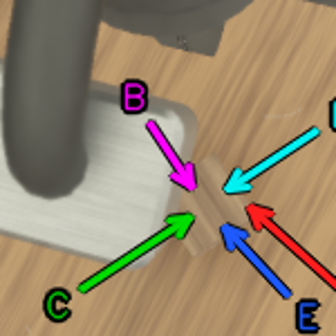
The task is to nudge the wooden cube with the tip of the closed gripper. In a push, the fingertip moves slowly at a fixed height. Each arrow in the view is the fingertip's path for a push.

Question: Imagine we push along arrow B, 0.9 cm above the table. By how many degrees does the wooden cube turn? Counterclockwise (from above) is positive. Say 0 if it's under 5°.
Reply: 0
